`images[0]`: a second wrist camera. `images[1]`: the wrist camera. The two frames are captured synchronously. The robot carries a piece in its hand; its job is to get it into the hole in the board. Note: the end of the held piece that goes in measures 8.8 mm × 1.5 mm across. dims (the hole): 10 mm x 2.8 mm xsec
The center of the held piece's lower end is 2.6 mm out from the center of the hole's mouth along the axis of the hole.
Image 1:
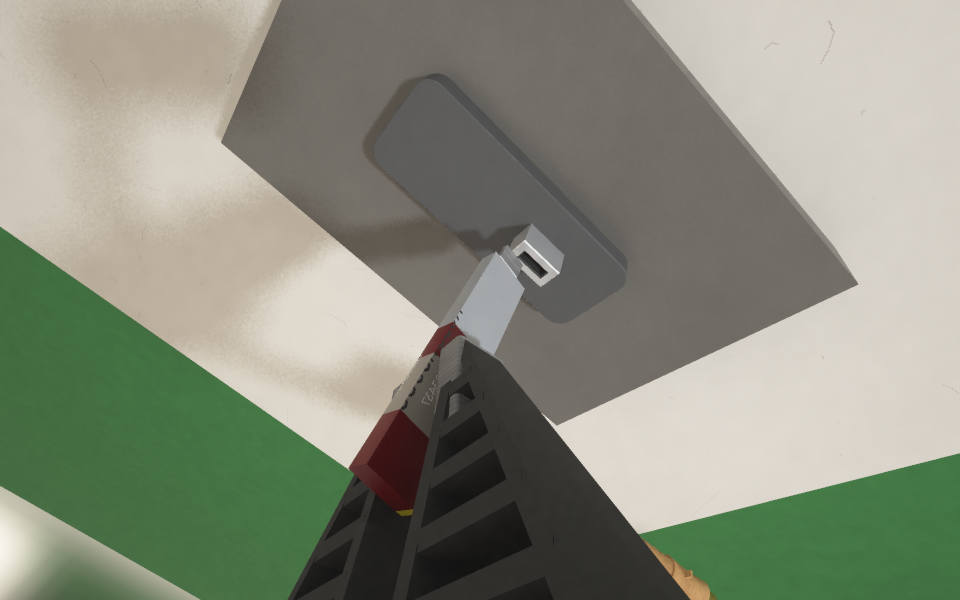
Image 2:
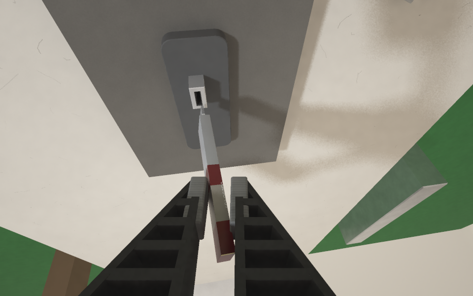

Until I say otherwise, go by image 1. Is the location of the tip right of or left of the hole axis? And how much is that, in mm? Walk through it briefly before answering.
Tip at [513, 255], hole at [532, 264]
Gap along the axis ≈ 2.6 mm
Pushed straight in, it lands at [515, 251]
Its miss has a component of 21.0 px left
Scale that way ≈ 3.06 px/mm
Offset = 21.0 / 3.06 = 6.9 mm
Final answer: 6.9 mm left

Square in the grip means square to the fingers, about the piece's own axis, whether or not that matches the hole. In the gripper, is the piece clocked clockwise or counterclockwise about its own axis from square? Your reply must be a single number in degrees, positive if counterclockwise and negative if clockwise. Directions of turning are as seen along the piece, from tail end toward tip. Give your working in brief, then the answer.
Across its tip, its midline runs from [506, 245] to [520, 265]
Square in the fingers, that would run from [504, 246] to [522, 264]
So it's rolled about 10° clockwise
Final answer: -10

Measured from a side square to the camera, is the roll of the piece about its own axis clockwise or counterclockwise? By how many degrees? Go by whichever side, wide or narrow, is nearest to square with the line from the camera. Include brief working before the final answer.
Across its tip, its midline runs from [506, 245] to [520, 265]
Square to the camera, that would run from [502, 249] to [524, 261]
So it's rolled about 29° clockwise
Final answer: 29° clockwise

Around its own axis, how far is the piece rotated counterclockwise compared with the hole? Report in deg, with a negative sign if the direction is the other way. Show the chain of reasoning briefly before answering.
Across its tip, its midline runs from [506, 245] to [520, 265]
Matched to the hole, that would run from [504, 246] to [522, 264]
So it's rolled about 10° clockwise
Final answer: -10

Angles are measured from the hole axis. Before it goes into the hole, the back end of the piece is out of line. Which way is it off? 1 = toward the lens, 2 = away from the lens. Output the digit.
2

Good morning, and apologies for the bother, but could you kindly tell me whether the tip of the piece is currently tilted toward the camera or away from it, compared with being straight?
Toward

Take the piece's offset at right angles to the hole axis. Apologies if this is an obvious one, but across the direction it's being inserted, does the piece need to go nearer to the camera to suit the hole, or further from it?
further

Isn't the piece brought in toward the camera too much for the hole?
Yes

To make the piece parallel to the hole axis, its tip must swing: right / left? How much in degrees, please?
3° left

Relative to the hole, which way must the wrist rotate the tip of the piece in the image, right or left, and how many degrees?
Left, 3 degrees
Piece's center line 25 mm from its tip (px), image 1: [488, 301]
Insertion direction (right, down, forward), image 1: [0.27, -0.58, 0.77]
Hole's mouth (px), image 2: [198, 98]
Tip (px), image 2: [201, 110]
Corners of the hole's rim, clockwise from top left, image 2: [194, 92], [199, 91], [201, 104], [197, 105]
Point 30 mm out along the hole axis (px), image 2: [201, 136]
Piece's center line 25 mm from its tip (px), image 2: [206, 142]
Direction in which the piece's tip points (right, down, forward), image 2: [-0.20, -0.80, 0.56]
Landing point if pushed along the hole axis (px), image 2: [201, 107]

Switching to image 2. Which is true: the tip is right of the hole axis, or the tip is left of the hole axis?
Right

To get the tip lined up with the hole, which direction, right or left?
Left

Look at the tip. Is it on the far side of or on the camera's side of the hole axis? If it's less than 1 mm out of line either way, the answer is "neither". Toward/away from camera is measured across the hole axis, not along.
Far side

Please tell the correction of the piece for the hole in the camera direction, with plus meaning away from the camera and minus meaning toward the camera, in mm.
-7.1 mm
